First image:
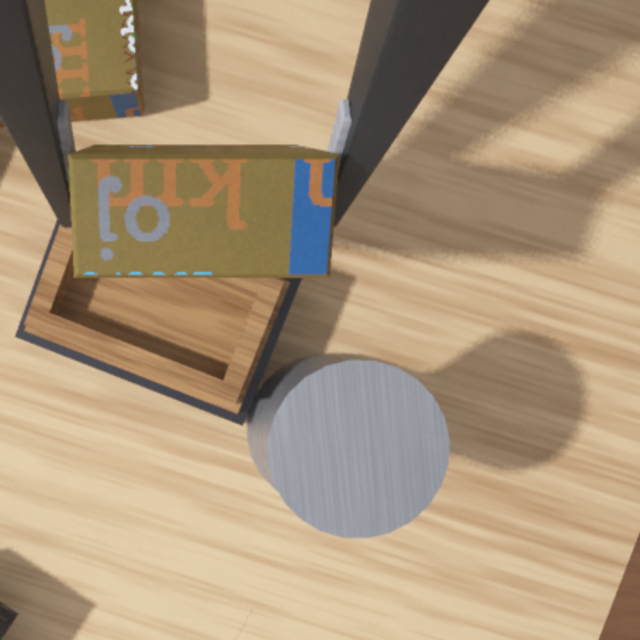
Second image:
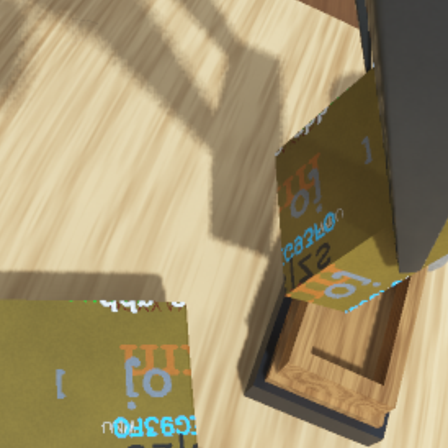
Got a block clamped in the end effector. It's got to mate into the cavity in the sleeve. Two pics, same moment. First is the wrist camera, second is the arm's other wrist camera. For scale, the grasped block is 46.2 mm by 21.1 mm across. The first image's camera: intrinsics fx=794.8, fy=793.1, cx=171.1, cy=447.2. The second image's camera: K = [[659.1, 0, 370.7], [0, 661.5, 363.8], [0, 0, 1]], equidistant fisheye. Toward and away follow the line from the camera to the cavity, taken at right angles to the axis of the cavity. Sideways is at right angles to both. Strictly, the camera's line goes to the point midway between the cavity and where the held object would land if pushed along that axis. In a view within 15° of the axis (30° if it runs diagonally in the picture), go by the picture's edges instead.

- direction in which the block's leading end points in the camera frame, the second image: [-0.68, 0.34, 0.65]
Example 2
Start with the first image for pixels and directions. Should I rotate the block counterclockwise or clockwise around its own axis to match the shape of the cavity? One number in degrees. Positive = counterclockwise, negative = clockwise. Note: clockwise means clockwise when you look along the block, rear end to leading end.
-21
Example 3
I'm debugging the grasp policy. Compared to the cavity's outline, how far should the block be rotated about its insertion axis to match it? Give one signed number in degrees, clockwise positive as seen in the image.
21°
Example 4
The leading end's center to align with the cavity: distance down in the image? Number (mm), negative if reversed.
25.0
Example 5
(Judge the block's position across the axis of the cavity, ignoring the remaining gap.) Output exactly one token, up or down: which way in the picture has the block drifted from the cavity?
up
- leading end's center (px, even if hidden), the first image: [194, 191]
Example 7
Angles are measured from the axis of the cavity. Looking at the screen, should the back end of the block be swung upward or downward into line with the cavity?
upward
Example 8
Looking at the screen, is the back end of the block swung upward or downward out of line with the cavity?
downward
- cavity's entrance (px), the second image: [367, 299]
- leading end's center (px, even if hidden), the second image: [308, 231]
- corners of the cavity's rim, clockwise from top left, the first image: [81, 225], [257, 293], [223, 380], [49, 312]
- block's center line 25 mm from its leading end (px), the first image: [197, 201]
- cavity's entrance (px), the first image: [152, 303]
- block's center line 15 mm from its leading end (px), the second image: [343, 205]
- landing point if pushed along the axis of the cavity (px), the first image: [196, 205]
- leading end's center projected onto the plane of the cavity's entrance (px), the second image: [288, 257]
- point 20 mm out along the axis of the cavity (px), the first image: [145, 296]
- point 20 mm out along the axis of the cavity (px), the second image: [398, 271]
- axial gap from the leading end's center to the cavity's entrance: 15.8 mm
